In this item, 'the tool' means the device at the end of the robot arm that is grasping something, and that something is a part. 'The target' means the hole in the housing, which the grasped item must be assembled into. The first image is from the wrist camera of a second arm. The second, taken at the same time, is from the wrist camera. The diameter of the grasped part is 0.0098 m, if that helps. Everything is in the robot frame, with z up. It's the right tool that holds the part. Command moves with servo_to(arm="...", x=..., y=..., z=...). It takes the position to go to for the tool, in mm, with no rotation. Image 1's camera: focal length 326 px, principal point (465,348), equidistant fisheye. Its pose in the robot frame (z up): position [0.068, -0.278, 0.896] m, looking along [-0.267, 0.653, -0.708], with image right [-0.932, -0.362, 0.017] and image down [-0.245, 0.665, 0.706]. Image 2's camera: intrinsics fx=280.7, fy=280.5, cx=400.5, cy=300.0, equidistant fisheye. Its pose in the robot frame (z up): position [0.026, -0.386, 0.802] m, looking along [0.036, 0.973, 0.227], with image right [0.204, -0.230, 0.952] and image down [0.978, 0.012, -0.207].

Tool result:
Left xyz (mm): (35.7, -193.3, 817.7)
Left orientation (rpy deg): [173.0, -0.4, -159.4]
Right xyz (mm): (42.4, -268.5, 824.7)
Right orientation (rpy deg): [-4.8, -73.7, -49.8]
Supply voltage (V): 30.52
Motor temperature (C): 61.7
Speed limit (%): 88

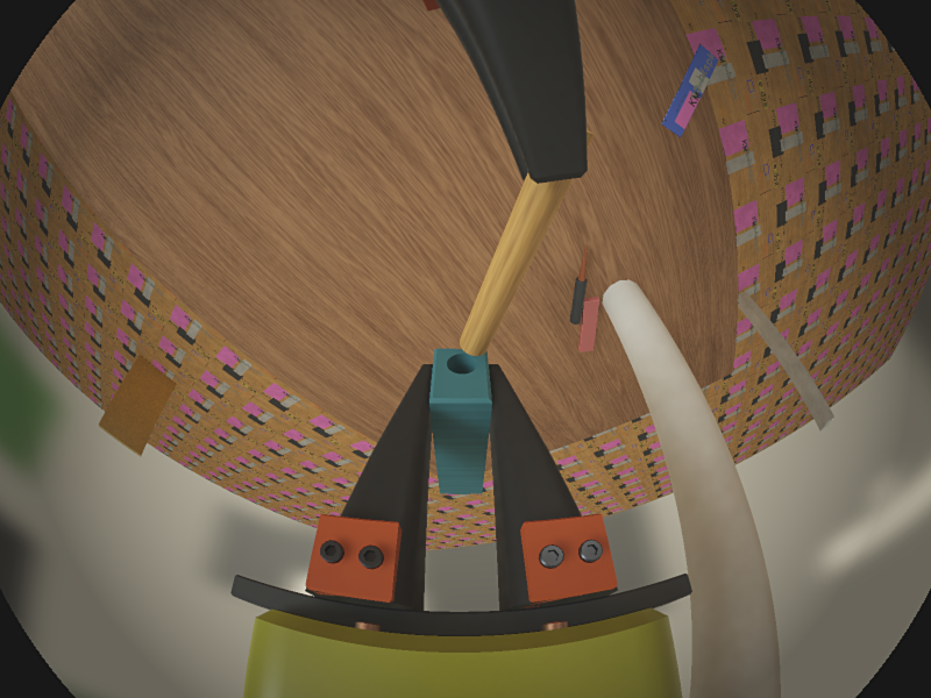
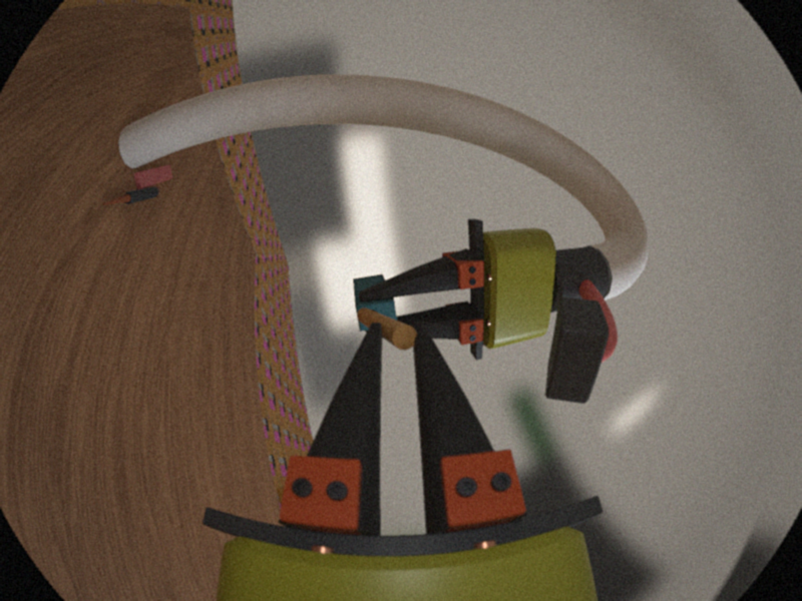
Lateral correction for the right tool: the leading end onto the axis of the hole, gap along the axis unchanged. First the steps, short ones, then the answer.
Now at (42.4, -268.5, 824.7)
Move by (3.8, 1.0, 4.1)
x: 42.4 + 3.8 = 46.2
y: -268.5 + 1.0 = -267.5
z: 824.7 + 4.1 = 828.8
=> servo_to(arm="right", x=46.2, y=-267.5, z=828.8)

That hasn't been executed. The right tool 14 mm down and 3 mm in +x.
servo_to(arm="right", x=45.4, y=-268.5, z=810.7)
